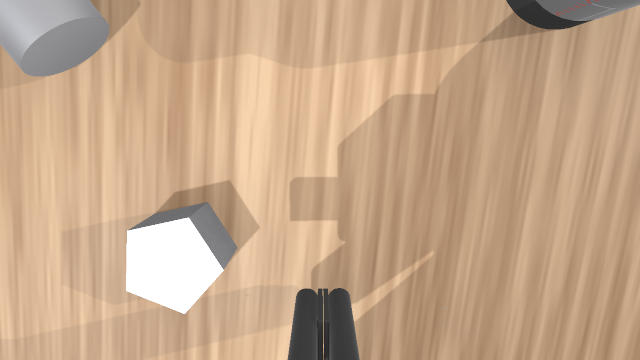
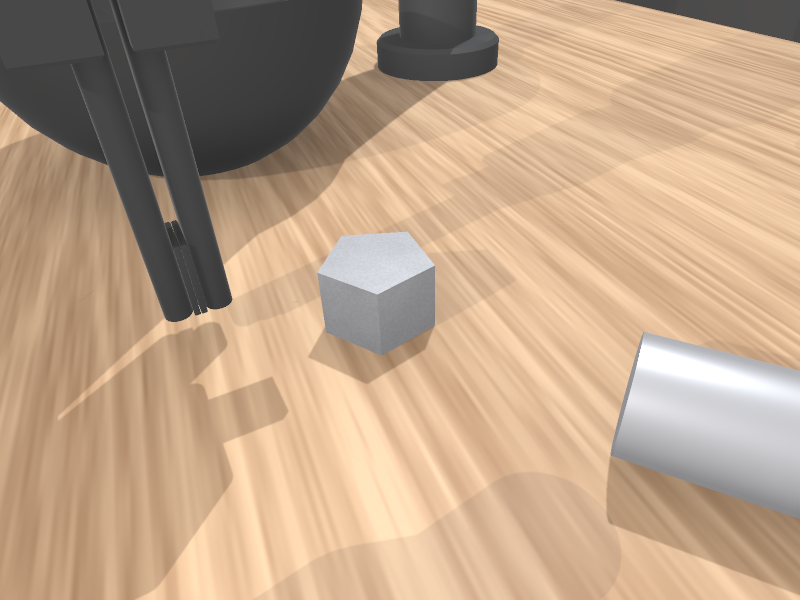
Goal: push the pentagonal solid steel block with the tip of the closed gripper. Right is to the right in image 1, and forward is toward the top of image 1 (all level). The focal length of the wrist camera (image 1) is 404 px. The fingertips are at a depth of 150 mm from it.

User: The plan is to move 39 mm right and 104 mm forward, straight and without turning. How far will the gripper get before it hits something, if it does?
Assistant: All the way

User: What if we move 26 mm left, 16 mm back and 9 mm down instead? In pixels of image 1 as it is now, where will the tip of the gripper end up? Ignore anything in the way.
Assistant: (258, 335)

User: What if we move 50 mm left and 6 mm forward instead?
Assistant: (188, 293)
